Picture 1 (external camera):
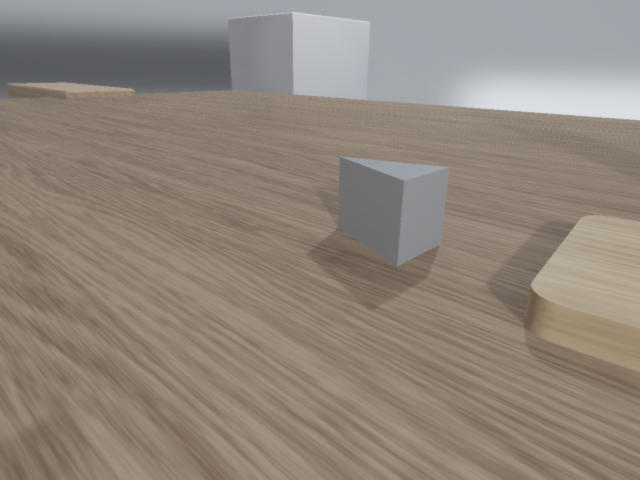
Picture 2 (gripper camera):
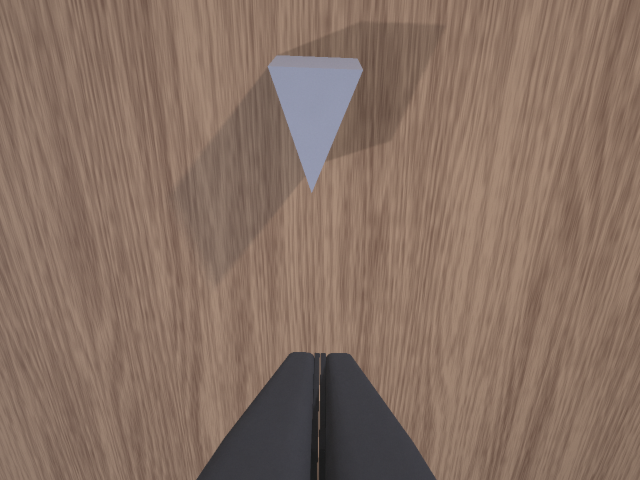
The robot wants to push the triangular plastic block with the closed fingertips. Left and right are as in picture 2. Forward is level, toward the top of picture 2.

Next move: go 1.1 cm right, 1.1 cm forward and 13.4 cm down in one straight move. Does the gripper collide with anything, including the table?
Yes
